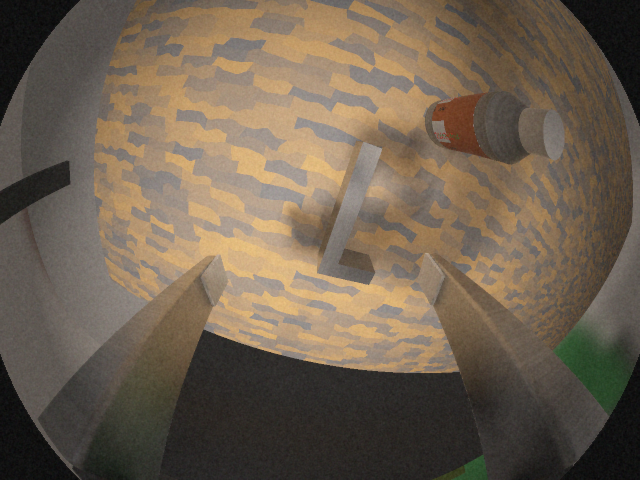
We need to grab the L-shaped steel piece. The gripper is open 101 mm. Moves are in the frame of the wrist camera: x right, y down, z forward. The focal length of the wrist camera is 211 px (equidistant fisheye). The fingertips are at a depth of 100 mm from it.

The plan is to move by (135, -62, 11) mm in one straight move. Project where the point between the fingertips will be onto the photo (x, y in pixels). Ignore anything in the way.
(501, 175)

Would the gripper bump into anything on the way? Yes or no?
No
